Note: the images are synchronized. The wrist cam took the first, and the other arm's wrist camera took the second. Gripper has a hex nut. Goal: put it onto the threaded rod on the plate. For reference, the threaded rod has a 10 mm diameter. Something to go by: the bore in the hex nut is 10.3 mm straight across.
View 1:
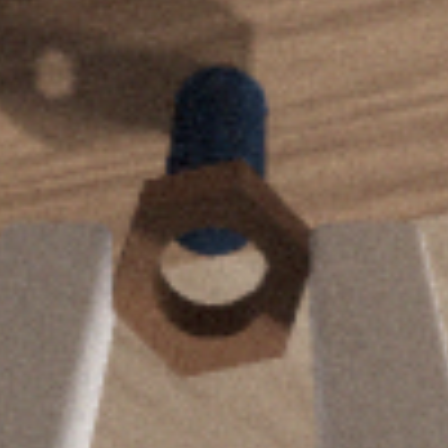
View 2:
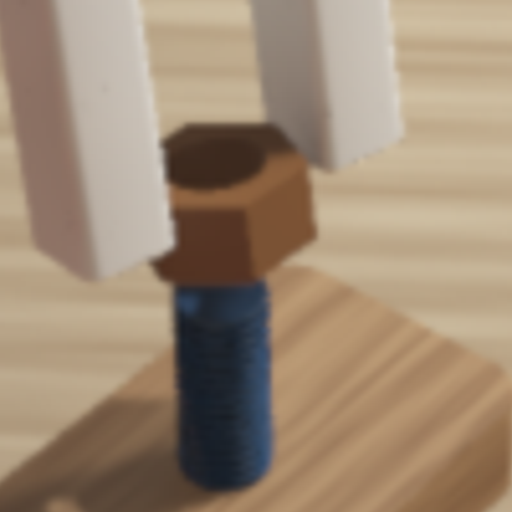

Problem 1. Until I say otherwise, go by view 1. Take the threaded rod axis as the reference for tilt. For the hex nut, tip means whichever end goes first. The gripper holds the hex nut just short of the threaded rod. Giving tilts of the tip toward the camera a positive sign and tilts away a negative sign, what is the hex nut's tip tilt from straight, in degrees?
-11°
